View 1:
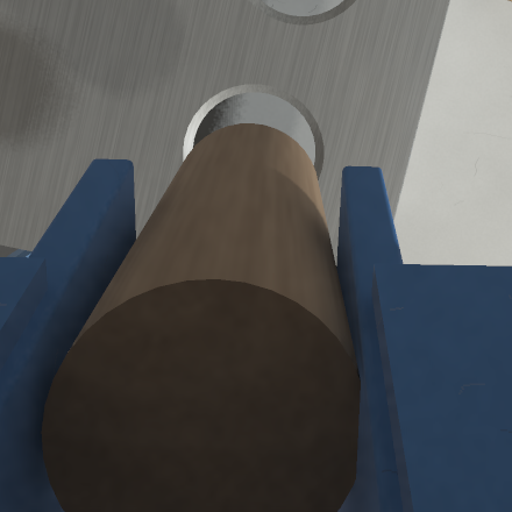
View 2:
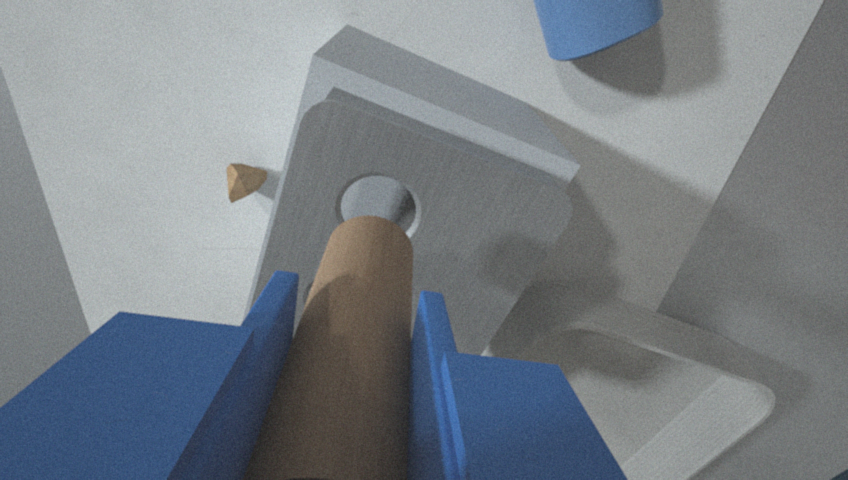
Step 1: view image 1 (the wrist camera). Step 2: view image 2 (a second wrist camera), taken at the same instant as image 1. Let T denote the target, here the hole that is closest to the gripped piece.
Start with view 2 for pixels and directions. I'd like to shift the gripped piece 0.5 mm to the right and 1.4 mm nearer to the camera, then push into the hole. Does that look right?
Not yet. That move goes the wrong way. Move the gripped piece 0.5 mm to the right and 1.4 mm further from the camera. Then slide it straight in.
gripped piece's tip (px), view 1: [248, 193]
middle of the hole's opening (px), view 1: [254, 153]
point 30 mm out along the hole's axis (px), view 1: [240, 195]
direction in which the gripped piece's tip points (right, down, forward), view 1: [-0.11, -0.12, 0.99]
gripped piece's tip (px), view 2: [370, 253]
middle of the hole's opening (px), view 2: [378, 212]
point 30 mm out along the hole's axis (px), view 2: [369, 278]
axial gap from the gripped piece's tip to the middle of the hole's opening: 22.7 mm
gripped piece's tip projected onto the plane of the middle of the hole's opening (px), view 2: [377, 207]
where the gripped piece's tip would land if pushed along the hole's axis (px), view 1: [257, 162]
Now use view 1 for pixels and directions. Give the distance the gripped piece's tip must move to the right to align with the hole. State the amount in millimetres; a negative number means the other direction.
-0.5
